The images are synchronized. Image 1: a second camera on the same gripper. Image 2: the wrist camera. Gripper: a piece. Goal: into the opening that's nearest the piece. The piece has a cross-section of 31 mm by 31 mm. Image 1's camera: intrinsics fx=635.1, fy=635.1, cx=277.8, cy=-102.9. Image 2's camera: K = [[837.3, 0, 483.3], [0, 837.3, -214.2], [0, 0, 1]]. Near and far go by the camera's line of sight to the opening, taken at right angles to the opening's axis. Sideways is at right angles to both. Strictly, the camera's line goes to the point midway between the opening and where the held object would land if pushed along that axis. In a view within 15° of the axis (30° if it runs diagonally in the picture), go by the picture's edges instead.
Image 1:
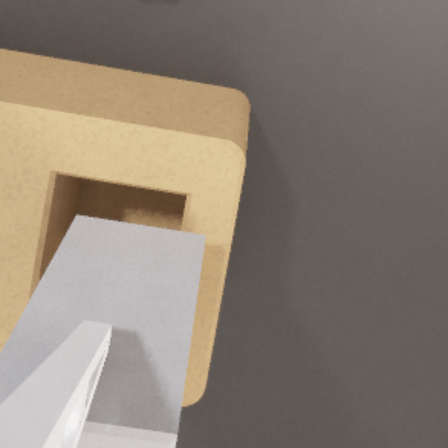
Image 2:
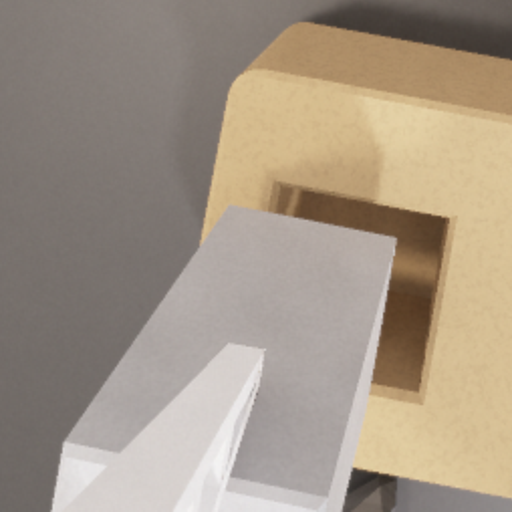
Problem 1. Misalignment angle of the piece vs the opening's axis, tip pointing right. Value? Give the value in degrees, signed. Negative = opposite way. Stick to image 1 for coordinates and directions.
-1
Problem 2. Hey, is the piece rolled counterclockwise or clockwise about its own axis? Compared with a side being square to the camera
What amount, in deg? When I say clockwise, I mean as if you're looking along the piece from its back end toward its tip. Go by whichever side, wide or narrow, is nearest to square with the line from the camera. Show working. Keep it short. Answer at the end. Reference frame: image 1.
Across its tip, its midline runs from (70,277) to (191,295)
Square to the camera, that would run from (71,269) to (189,303)
So it's rolled about 7° counterclockwise
So: counterclockwise, 7 deg
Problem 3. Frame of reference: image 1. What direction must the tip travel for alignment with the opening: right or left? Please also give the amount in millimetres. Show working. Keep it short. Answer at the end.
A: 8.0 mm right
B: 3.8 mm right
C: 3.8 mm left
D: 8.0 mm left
Tip at (130,286), opening at (109,251)
Gap along the axis ≈ 9.2 mm
Pushed straight in, it lands at (138,263)
Its miss has a component of 31.6 px right
Scale that way ≈ 3.95 px/mm
Offset = 31.6 / 3.95 = 8.0 mm
So: D
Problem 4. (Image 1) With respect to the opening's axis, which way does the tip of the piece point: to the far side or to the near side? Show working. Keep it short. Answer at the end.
Tip at (130,286)
30 mm back along its center line: (100,383)
If it were straight, that would be at (96,388)
The difference has a component of 5.5 px to the near side
At about 5.07 px/mm, that's 5.5 / 5.07 = 1.1 mm
Its back end leans asin(1.1 / 30) = 2° that way, so its tip points to the far side
So: far side
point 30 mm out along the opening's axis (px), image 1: (72,337)
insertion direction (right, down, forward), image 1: [-0.01, -0.04, 1.00]
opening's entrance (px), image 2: (348,292)
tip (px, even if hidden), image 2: (298,302)
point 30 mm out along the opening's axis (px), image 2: (314,400)
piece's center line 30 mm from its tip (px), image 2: (245,427)
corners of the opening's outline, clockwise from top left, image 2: (278,188), (449,220), (418,397), (246,363)
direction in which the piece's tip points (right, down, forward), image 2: [0.04, 0.01, 1.00]
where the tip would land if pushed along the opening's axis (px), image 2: (310,275)
